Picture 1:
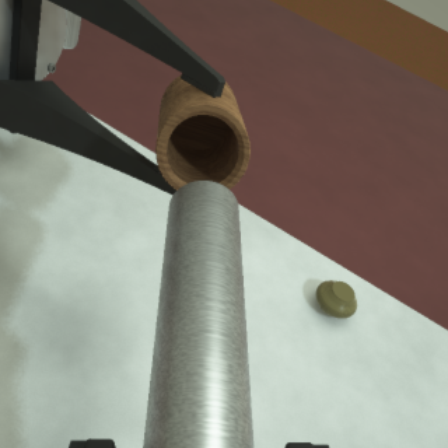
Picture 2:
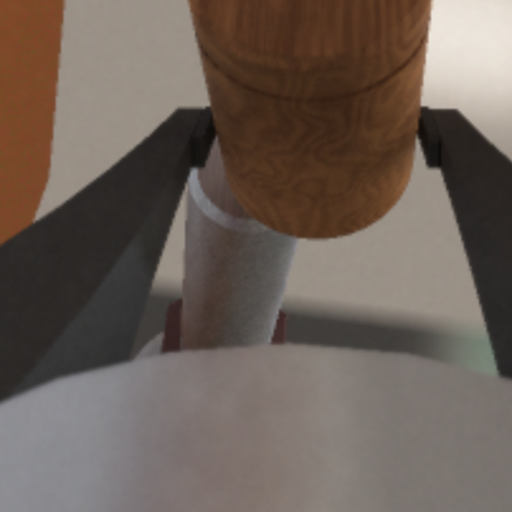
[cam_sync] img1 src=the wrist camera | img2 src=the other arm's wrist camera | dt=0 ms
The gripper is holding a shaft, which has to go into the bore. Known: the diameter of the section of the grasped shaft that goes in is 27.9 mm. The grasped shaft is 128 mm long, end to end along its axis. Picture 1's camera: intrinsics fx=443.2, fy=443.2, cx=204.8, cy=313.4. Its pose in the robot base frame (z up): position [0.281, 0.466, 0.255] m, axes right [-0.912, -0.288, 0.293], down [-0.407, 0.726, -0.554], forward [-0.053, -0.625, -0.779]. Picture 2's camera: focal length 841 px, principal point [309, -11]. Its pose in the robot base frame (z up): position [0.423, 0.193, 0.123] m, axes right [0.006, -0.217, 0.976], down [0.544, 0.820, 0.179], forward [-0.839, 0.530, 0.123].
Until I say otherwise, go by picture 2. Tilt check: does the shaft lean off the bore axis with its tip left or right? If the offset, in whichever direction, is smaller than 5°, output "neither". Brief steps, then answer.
Tip at [251, 168]
50 mm back along its center line: [237, 263]
If it were straight, that would be at [267, 264]
The difference has a component of 30.5 px left
At about 3.81 px/mm, that's 30.5 / 3.81 = 8.0 mm
Its tail end leans asin(8.0 / 50) = 9° that way, so its tip points right
=> right
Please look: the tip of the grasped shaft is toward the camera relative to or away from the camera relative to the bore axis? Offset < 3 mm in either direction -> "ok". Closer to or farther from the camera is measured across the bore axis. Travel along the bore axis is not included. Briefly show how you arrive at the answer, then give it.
Picture 2: tip at [251, 168], bore at [318, 150]
Picture 1: tip at [203, 208], bore at [203, 154]
Let g be the gap along the axis, d the offset away from picture 2's camera, and s the offset to the right in picture 2
s ≈ -14.3 mm
In picture 2 it looks 3.2 mm out along the axis: 0.51 g - 0.86 d - 0.07 s = 3.2
In picture 1 it looks 20.2 mm out along the axis: 0.36 g + 0.5 d - 0.79 s = 20.2
Solving: g = 15.5 mm, d = 6.6 mm
=> away
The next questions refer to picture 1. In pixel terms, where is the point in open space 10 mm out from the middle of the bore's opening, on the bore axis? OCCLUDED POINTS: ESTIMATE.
[204, 164]
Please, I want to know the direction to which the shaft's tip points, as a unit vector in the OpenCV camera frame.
[0.01, -0.76, 0.65]
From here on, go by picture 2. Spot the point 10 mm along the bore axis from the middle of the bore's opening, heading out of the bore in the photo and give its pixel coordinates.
[319, 175]
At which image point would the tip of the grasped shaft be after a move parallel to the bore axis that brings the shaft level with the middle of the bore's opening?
[245, 130]
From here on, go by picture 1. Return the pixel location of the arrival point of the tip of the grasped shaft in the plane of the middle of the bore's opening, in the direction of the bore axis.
[202, 191]
